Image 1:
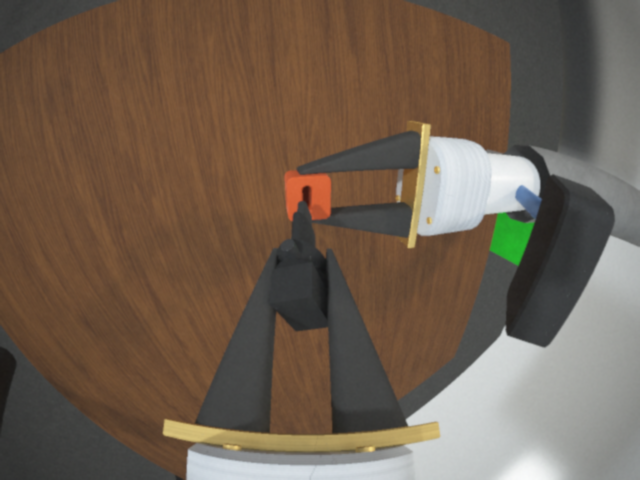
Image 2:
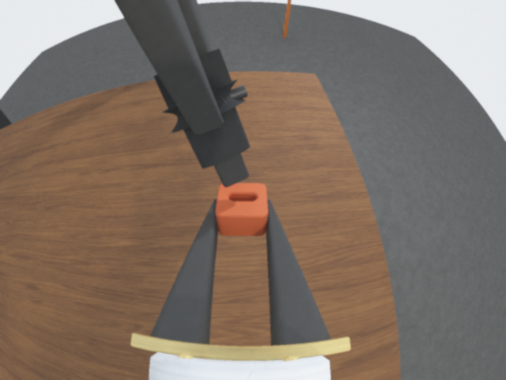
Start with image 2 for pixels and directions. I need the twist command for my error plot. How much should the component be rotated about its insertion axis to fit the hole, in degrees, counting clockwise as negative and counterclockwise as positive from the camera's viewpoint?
-18°
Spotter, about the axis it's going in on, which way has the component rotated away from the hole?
Counterclockwise
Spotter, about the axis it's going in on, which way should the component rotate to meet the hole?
Clockwise
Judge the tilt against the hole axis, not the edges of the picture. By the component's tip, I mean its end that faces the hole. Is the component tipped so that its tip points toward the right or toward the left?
Its tip points toward the right.
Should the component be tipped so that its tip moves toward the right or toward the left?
Its tip should move toward the left.
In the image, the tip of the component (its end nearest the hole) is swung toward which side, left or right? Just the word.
right
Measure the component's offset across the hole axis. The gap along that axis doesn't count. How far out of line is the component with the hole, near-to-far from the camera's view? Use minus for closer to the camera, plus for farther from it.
+3 mm
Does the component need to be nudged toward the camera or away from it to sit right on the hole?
Toward it
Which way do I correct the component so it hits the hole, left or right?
right
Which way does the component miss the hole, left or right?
left
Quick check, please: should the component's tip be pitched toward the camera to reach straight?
No
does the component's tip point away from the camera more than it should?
no
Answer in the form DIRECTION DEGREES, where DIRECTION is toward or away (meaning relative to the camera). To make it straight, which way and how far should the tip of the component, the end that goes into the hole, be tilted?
away 11
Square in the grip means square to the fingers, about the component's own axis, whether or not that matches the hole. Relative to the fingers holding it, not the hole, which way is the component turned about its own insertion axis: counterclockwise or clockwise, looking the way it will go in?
Counterclockwise
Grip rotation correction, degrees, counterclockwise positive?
-18°
